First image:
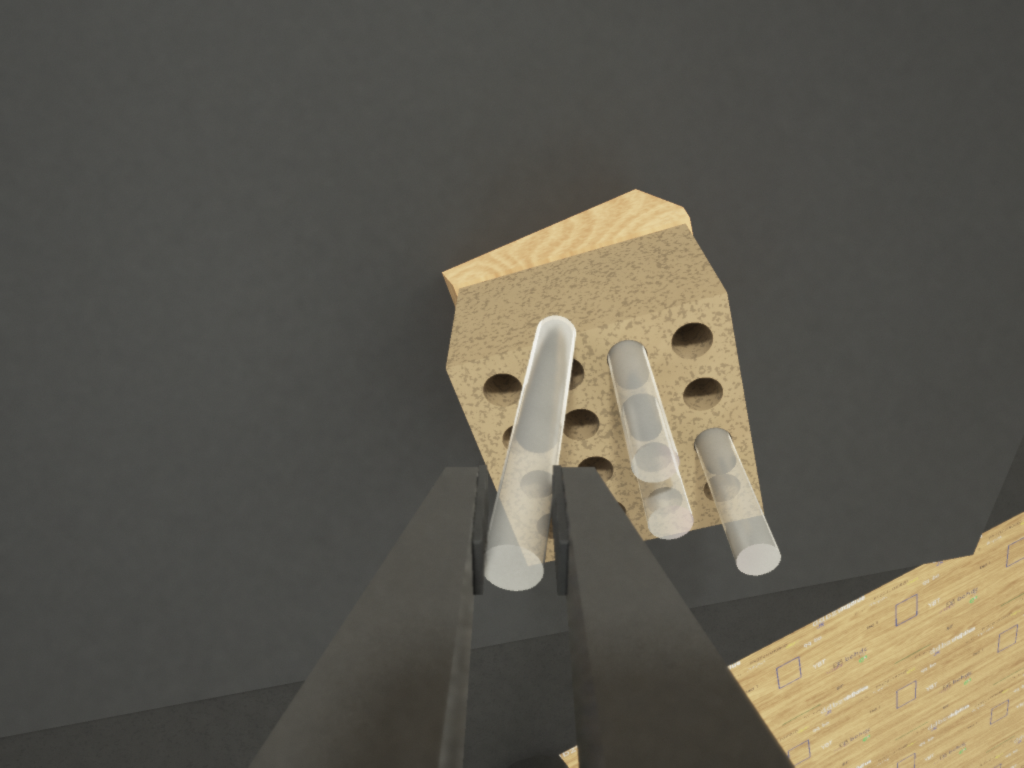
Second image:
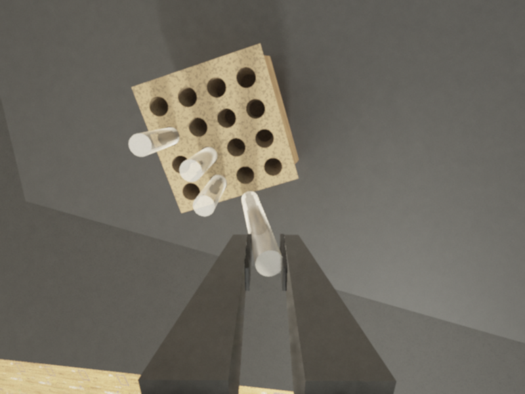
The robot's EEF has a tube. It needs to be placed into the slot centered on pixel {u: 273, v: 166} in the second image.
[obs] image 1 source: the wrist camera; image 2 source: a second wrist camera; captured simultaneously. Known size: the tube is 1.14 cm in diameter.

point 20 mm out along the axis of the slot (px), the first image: x=501, y=428
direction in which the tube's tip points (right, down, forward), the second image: [-0.12, -0.27, 0.95]
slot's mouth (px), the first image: x=502, y=390
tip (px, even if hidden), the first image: x=556, y=331
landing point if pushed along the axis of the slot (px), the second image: x=250, y=197
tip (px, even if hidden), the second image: x=249, y=198
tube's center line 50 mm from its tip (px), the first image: x=537, y=432
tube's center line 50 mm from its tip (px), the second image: x=257, y=225
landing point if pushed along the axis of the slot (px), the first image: x=555, y=327
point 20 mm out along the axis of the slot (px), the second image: x=273, y=172
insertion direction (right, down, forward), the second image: [0.01, -0.27, 0.96]
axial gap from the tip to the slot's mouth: 2.6 mm

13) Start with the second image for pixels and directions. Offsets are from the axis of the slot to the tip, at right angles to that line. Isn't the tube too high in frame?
No

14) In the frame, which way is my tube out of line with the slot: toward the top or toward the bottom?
bottom

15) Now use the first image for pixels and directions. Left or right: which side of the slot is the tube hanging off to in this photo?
right
